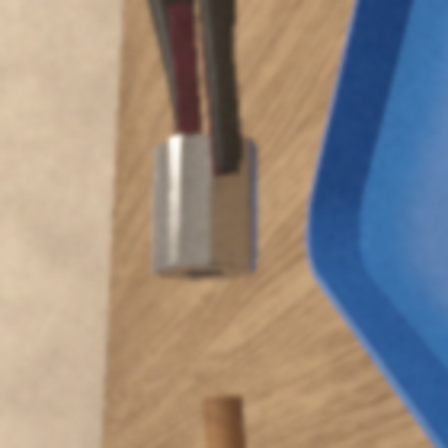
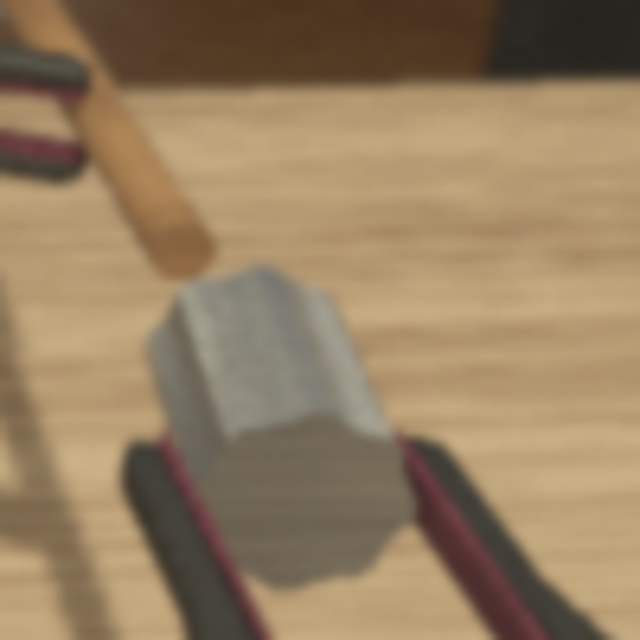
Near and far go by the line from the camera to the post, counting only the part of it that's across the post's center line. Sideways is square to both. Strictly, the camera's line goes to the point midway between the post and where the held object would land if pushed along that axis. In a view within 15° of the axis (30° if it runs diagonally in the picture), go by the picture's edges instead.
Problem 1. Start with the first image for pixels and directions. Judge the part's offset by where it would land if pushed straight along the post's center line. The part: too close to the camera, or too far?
Too close
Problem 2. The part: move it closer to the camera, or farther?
Farther
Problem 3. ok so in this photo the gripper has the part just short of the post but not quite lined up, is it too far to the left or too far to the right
too far to the left
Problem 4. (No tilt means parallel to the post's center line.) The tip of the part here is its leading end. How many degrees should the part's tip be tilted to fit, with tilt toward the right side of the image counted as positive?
5.2°
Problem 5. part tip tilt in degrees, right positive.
-5.2
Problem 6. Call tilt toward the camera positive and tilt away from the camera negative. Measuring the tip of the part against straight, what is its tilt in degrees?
-4.5°
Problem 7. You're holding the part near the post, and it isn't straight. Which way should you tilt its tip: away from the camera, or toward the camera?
toward
